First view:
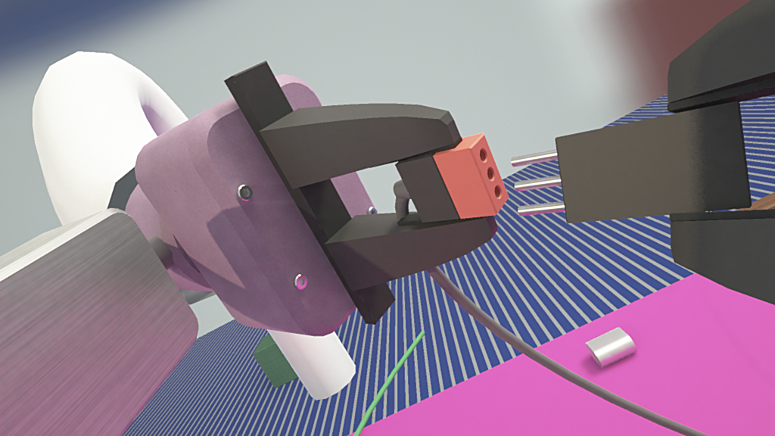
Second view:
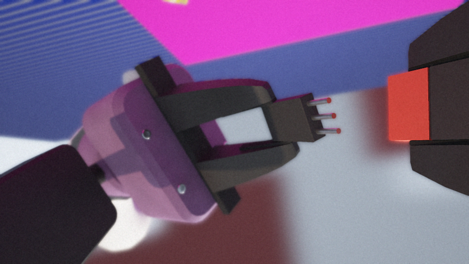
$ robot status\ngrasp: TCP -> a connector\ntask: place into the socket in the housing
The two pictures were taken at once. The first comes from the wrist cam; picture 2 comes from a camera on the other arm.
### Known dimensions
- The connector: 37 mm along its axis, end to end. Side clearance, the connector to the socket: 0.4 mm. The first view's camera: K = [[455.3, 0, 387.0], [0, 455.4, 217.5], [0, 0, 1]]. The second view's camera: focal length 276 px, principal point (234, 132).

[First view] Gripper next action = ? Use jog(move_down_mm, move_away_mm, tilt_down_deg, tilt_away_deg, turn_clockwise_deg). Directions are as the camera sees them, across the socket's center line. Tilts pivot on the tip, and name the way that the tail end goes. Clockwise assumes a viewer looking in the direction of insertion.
jog(-3.7, 11.7, 0, -6, -25)
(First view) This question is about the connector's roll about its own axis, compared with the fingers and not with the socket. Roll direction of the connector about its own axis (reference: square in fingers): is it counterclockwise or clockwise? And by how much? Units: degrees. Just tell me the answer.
counterclockwise, 10 degrees
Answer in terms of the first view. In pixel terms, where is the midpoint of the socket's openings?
(491, 173)
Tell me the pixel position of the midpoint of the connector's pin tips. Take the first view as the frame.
(516, 186)
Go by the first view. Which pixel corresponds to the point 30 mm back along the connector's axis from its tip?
(690, 161)
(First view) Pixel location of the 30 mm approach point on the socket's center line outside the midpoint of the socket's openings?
(625, 150)
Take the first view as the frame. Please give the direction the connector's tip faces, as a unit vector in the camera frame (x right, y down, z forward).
[-0.79, 0.10, 0.61]
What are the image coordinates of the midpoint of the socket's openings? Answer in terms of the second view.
(396, 109)
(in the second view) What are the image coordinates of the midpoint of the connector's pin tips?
(334, 115)
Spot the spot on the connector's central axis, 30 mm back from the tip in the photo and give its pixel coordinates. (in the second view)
(280, 120)
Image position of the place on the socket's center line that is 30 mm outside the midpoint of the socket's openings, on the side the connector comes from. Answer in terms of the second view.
(319, 118)
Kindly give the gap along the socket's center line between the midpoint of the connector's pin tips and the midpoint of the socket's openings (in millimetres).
12 mm
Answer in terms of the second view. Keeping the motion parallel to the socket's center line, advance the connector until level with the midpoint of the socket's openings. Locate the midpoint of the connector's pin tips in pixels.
(369, 111)
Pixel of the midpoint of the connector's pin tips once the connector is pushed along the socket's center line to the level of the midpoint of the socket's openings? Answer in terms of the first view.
(467, 193)
